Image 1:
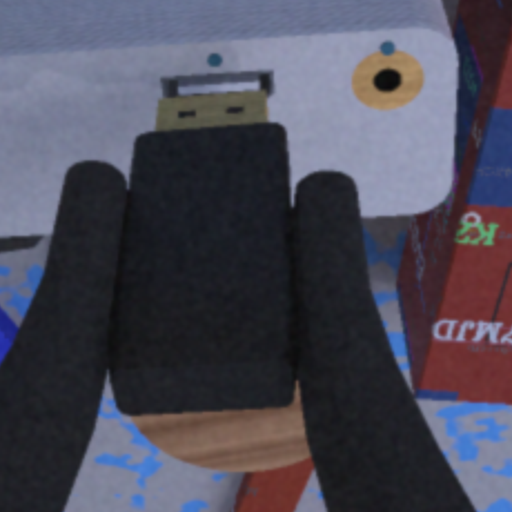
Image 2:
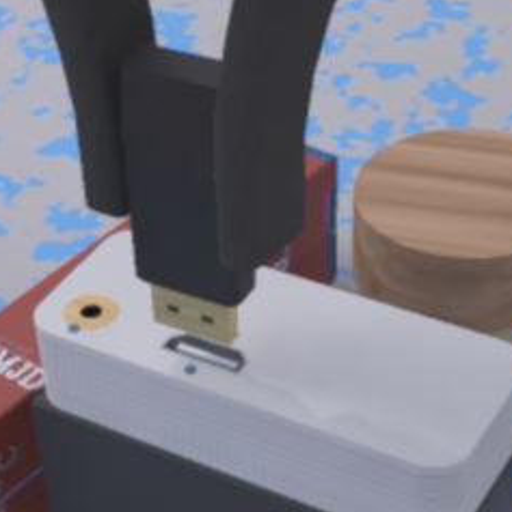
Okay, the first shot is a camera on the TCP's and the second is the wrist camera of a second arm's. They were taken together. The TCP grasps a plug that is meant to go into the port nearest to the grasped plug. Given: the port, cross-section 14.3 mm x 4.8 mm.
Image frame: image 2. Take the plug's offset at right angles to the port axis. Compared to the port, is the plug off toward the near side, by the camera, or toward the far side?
Toward the near side, 2.1 mm.

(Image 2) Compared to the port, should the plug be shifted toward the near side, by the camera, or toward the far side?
Toward the far side, 2.1 mm.

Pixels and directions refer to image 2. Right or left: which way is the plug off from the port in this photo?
It's off to the left.

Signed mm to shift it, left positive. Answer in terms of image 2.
-1.1 mm
